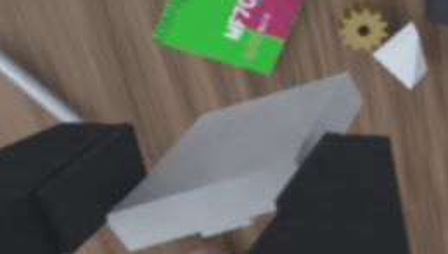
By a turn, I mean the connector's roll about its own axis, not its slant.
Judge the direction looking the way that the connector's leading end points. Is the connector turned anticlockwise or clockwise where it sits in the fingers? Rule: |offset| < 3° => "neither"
anticlockwise
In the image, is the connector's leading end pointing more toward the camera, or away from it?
away
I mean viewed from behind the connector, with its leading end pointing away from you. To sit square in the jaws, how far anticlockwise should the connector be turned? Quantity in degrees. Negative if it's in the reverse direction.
-19
